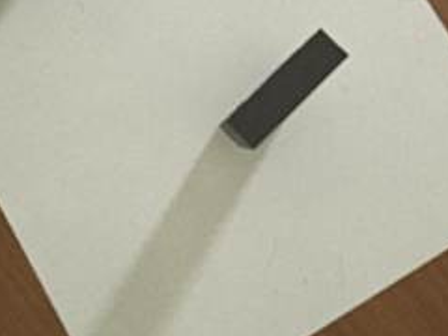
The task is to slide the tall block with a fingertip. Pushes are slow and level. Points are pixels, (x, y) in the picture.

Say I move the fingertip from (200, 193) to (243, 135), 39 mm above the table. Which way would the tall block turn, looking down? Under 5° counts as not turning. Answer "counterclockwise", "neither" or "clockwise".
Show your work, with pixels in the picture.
In the picture, it goes mostly up.
The center of mass is at (273, 96).
The push's line passes through the center of mass.
Pushing up, through the center of mass, slides it with almost no turn.
Answer: neither
